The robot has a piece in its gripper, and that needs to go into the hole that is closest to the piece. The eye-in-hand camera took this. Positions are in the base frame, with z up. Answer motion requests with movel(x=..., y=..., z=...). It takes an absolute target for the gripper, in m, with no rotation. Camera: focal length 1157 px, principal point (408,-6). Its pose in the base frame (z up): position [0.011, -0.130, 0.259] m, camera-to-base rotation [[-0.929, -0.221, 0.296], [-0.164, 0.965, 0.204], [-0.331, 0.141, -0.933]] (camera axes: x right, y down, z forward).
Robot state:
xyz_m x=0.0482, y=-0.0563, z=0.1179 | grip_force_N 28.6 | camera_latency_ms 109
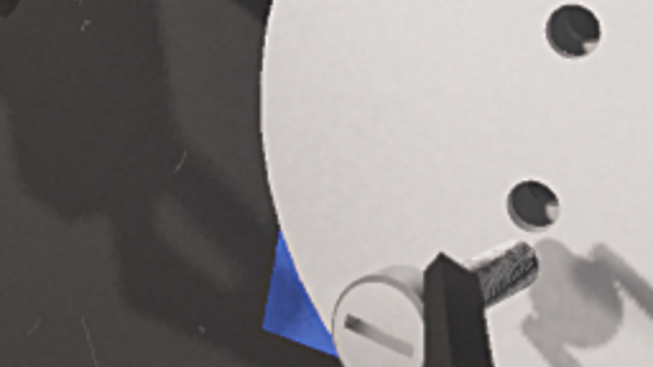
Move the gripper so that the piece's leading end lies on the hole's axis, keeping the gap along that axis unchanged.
movel(x=0.0497, y=-0.0619, z=0.1179)
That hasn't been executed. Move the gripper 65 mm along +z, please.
movel(x=0.0482, y=-0.0563, z=0.1829)
